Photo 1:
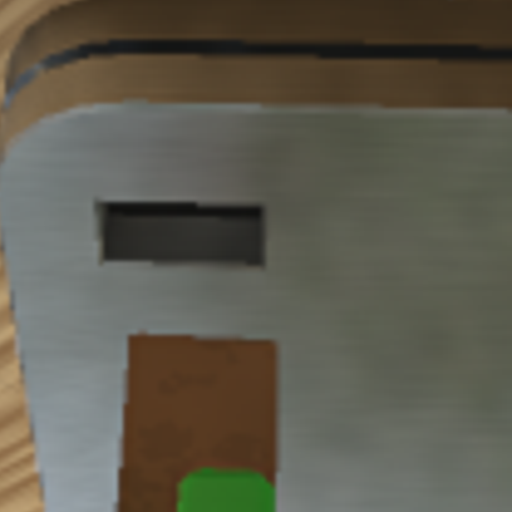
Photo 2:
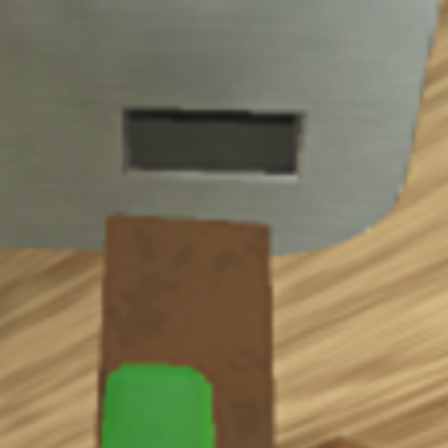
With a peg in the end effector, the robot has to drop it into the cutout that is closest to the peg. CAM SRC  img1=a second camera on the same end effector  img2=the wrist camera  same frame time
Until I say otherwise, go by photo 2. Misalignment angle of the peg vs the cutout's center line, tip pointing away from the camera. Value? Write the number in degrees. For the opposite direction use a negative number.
0

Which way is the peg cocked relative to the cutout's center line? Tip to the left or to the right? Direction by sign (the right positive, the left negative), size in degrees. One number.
0

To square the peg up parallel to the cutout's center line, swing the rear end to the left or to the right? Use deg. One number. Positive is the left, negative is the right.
0

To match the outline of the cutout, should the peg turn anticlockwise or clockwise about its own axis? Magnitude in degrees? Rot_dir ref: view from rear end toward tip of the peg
anticlockwise, 2 degrees

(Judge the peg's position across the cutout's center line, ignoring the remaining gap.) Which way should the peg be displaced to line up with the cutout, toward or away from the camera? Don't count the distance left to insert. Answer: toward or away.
away

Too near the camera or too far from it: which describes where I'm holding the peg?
Too near the camera.
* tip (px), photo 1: (202, 354)
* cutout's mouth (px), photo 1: (181, 236)
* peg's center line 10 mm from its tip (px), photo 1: (197, 468)
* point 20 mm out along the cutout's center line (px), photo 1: (169, 457)
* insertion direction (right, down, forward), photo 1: [0.08, -0.75, 0.66]
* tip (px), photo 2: (185, 238)
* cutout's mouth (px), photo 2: (212, 145)
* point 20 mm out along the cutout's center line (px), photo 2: (212, 389)
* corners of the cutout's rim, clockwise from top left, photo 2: (126, 110), (303, 115), (295, 179), (127, 173)
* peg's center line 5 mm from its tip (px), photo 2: (184, 301)
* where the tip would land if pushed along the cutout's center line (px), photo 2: (186, 127)
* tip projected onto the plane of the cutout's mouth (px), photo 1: (206, 253)

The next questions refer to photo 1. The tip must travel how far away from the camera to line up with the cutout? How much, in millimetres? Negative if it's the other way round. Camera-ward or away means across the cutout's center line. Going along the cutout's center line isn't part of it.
-2

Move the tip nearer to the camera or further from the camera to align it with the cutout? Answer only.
nearer
